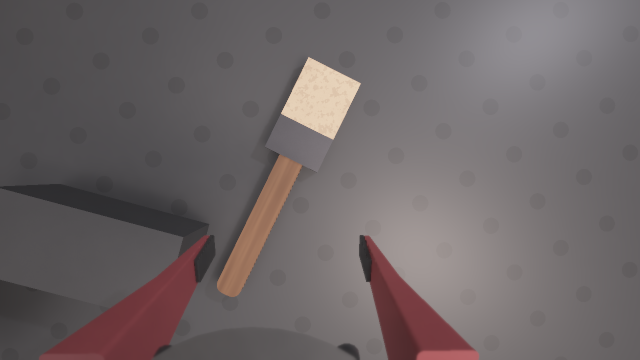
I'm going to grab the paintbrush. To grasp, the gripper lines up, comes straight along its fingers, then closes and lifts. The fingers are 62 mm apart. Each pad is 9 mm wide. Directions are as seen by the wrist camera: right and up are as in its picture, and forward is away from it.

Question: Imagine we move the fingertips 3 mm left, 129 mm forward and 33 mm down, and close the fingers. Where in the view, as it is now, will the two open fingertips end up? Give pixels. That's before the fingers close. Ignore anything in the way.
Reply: [259, 255] and [336, 255]

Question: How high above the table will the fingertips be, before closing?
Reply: -17 mm

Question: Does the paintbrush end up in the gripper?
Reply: No.

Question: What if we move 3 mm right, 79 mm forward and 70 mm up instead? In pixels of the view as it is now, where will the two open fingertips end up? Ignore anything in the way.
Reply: [255, 115] and [349, 116]

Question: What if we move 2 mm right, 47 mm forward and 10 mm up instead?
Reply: [243, 211] and [353, 211]
